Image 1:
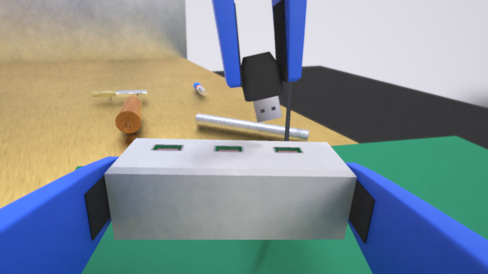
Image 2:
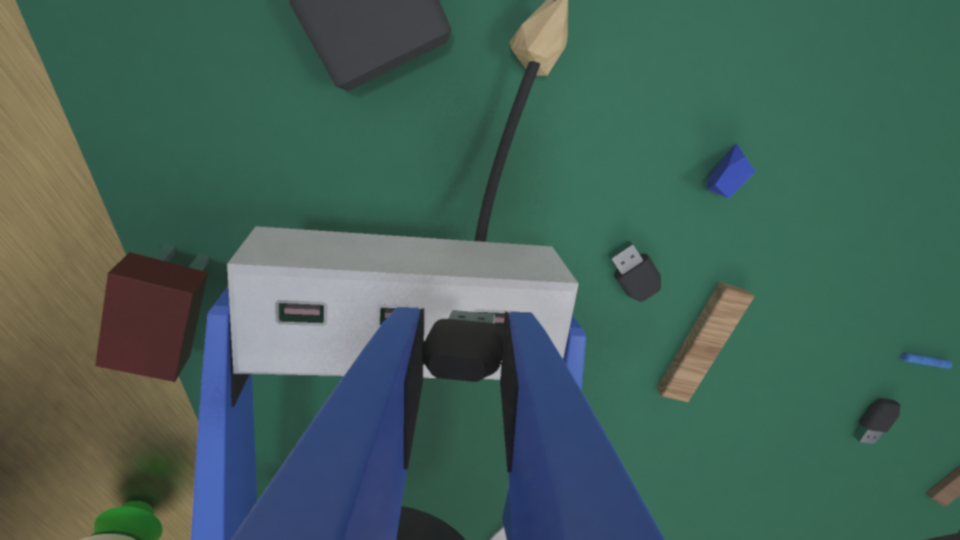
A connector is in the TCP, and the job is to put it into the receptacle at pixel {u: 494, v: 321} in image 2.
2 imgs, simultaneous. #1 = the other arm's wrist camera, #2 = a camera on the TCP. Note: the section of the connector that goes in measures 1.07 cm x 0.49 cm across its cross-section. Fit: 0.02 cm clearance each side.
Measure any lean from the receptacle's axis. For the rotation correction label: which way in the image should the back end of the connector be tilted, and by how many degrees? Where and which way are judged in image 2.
Right, 11°
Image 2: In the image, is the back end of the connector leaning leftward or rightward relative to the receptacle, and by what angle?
Leftward, 11°
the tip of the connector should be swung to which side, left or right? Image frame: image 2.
left
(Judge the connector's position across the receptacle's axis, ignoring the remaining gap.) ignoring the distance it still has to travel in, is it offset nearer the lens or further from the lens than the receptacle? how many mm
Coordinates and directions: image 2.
nearer the lens, 8.6 mm
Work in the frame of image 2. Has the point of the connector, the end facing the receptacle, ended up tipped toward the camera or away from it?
Away from it
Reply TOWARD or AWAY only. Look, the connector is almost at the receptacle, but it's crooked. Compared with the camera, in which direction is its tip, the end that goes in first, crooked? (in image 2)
AWAY
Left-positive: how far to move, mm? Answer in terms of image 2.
-5.4 mm
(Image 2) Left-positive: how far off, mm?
5.4 mm
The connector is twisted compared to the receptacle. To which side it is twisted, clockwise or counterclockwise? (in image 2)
Counterclockwise
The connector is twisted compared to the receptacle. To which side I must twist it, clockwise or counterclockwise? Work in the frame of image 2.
Clockwise
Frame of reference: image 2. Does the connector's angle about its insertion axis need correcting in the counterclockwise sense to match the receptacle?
No.
